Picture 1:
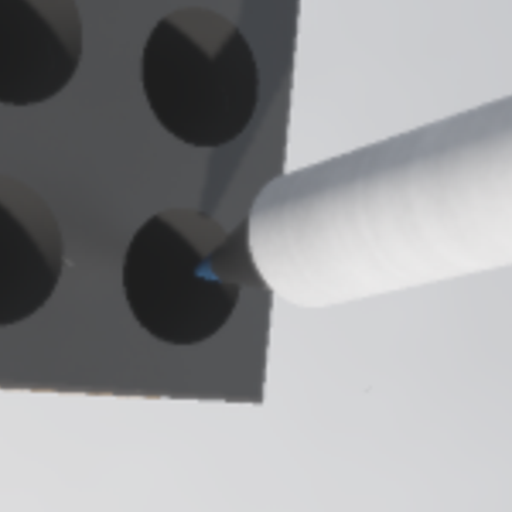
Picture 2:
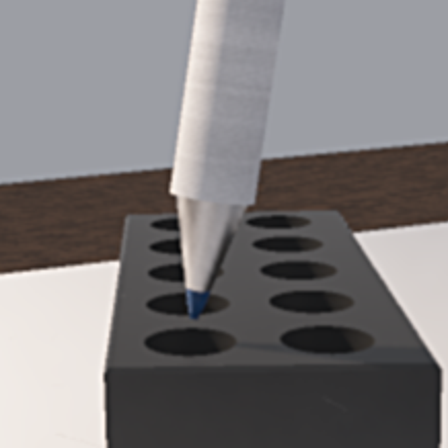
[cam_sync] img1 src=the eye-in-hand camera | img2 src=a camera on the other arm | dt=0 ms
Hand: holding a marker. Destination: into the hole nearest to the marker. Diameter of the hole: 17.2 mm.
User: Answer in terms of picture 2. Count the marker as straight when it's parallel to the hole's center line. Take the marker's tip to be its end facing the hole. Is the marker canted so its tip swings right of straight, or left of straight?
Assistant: Left

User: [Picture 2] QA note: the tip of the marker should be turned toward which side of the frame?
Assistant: Right

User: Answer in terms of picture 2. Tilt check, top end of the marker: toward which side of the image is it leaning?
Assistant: Right

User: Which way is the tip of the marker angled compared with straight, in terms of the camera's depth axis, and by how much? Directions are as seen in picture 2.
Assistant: Toward the camera, 5°

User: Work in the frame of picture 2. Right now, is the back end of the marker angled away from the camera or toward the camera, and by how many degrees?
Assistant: Away from the camera, 5 degrees

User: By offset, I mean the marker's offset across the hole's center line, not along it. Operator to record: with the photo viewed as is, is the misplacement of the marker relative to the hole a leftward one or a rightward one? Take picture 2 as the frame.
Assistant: Rightward
